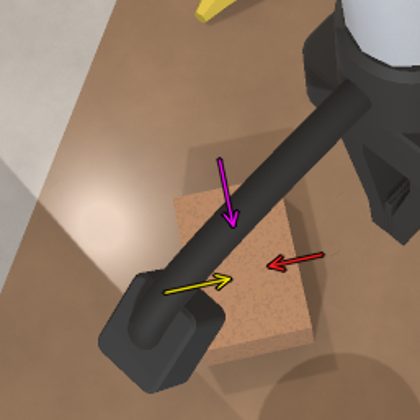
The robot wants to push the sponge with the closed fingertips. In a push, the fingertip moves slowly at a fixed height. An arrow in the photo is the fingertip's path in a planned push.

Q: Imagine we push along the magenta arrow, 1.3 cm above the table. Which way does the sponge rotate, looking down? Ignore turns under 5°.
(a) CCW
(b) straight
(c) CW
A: b

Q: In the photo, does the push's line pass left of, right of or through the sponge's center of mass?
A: Through it

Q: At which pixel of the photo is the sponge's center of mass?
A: (243, 269)

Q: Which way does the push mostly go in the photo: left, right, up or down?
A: down

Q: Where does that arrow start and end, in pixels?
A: From (219, 159) to (233, 225)
